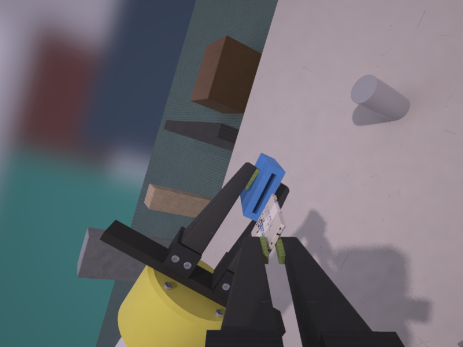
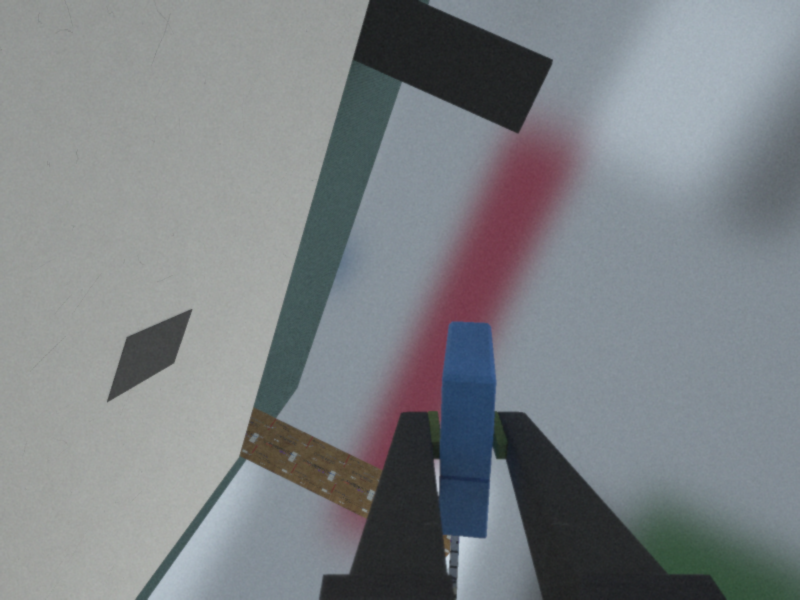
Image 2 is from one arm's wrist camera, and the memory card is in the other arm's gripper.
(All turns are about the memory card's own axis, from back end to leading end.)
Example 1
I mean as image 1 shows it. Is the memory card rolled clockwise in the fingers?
Yes
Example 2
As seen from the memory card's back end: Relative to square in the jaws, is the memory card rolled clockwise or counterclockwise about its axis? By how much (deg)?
25 deg clockwise
